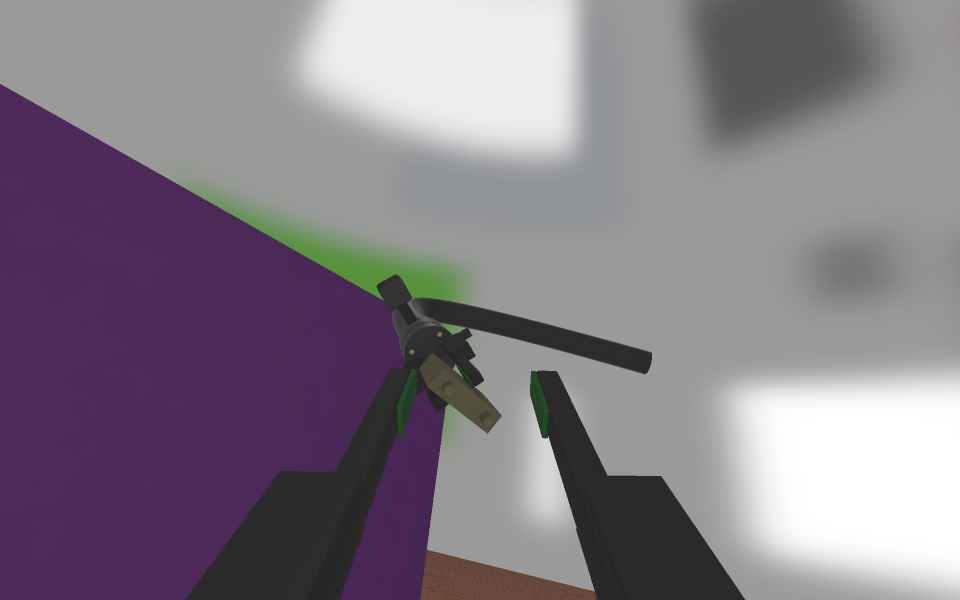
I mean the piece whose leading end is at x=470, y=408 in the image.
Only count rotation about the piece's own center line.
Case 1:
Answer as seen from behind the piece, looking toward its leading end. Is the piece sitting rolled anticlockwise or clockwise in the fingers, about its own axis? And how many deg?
18° clockwise
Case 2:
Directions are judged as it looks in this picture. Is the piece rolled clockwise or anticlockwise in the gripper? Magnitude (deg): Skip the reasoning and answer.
18° anticlockwise
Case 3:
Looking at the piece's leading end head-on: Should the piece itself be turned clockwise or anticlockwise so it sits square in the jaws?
clockwise
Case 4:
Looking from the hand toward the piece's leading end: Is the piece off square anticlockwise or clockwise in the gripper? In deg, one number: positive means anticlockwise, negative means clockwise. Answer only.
-18
